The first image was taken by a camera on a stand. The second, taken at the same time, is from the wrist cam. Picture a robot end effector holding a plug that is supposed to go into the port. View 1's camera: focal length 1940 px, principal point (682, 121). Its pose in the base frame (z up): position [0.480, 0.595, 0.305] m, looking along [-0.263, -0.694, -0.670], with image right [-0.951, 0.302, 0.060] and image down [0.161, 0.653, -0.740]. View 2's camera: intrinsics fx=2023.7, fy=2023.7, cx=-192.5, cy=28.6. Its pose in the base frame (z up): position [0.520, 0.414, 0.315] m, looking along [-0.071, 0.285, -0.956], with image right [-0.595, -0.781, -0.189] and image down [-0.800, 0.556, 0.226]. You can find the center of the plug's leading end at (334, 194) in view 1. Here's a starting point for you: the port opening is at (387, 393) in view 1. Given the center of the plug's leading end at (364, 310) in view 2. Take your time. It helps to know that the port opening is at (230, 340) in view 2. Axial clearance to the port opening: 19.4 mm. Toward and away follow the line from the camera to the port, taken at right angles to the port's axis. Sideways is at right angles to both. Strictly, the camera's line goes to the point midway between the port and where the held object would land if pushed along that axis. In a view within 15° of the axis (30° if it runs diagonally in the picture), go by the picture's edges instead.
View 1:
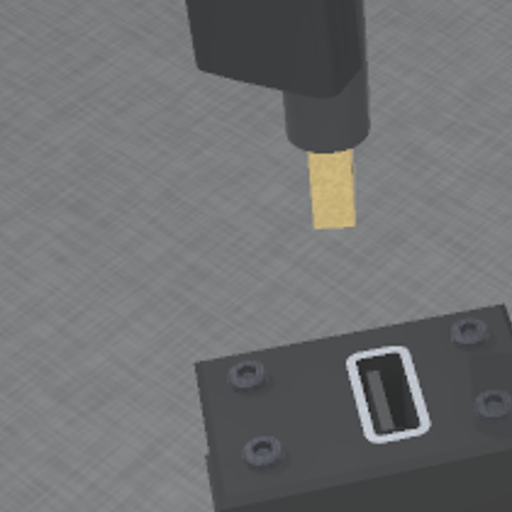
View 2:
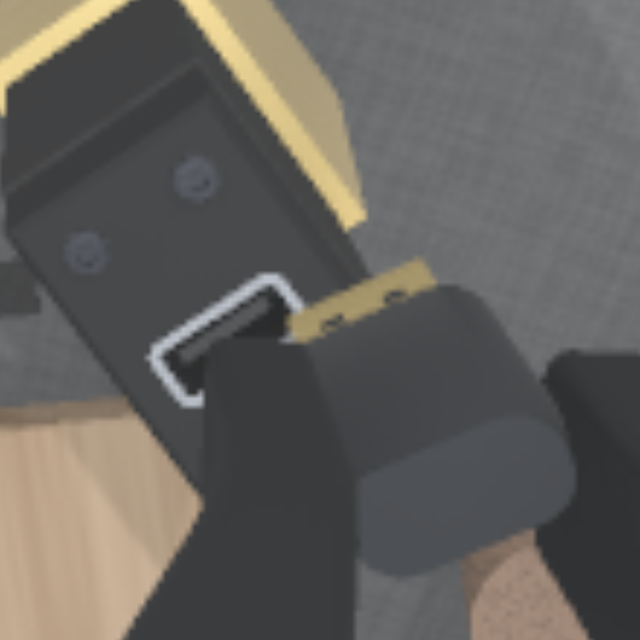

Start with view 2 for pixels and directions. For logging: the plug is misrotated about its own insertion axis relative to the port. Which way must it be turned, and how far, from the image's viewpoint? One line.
counterclockwise 9.3 degrees

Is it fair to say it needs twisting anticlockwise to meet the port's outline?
Yes

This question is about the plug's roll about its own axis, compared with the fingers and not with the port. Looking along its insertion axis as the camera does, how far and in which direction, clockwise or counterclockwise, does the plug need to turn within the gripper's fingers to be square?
It needs to turn 27.7° clockwise in the fingers.

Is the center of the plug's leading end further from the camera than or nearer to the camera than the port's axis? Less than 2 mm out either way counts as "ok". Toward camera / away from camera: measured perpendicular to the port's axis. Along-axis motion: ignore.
Nearer

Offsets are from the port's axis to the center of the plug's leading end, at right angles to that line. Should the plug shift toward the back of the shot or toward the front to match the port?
Toward the back

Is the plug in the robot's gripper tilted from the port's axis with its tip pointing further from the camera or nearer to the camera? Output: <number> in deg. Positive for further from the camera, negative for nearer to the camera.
-1.3

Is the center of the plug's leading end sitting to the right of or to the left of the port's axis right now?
Right
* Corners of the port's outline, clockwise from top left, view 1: (354, 360), (399, 351), (421, 427), (375, 437)
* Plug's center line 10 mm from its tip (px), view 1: (329, 123)
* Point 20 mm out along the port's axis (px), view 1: (376, 258)
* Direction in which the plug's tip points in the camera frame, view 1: [-0.05, 0.80, 0.60]
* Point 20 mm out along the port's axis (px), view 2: (253, 417)
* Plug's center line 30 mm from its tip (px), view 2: (436, 454)
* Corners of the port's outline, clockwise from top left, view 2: (158, 355), (271, 281), (303, 325), (190, 399)
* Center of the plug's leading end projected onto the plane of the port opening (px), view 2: (330, 245)
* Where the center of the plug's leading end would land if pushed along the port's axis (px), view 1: (347, 324)
